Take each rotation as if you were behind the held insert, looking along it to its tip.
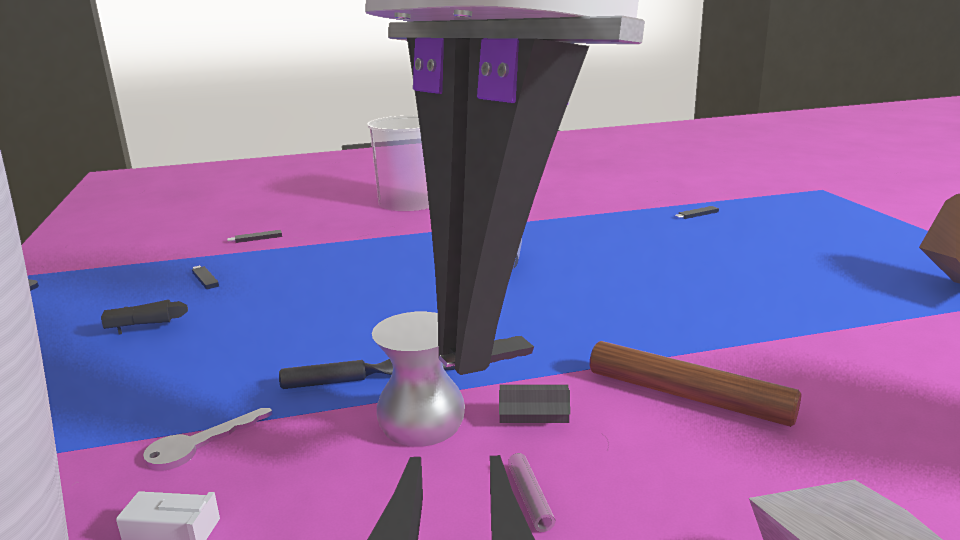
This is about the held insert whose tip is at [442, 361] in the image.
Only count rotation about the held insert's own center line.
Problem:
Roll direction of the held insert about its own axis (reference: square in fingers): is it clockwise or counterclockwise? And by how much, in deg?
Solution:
counterclockwise, 12.8°
